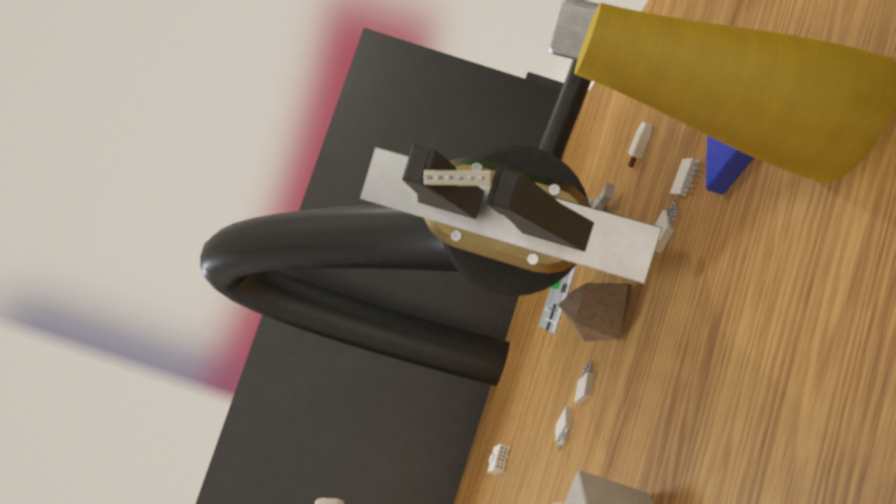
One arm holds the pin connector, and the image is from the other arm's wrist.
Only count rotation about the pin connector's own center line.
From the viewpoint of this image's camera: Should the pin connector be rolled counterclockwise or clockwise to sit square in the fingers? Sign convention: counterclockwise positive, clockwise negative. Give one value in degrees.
-15
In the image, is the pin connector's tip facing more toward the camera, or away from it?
Toward
